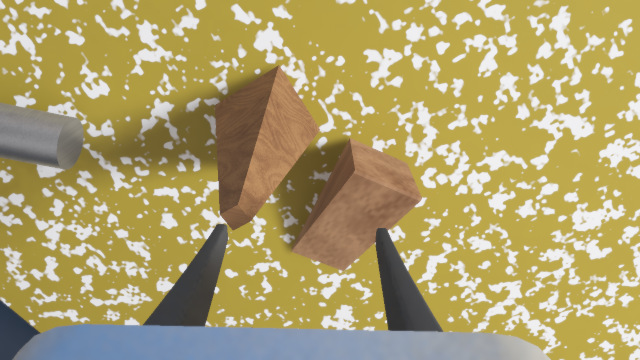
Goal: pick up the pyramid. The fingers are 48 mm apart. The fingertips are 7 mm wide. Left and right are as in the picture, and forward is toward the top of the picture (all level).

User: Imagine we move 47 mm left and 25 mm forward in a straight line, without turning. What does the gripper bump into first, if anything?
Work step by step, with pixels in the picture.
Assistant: Path of the gripper's tip: (301, 233) to (142, 163)
Height above the table: 148 mm to 148 mm
Nothing is in the way.
Answer: Nothing
